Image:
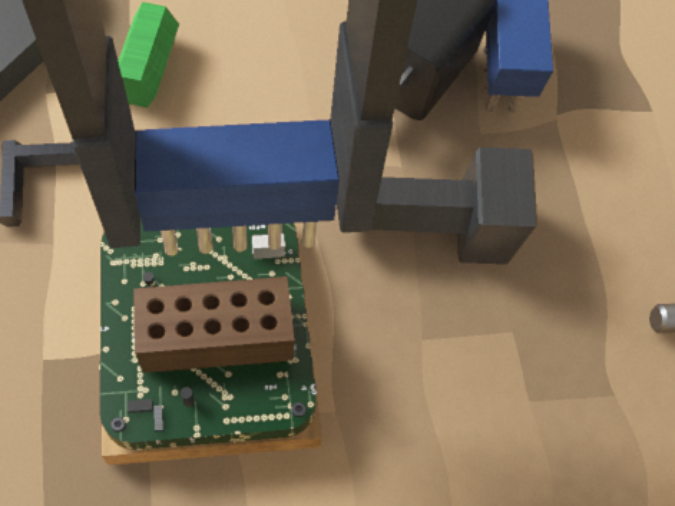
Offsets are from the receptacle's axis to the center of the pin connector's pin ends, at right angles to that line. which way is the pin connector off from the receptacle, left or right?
right
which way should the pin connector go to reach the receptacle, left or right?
left
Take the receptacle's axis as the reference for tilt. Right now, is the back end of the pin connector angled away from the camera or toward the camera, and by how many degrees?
Away from the camera, 4 degrees
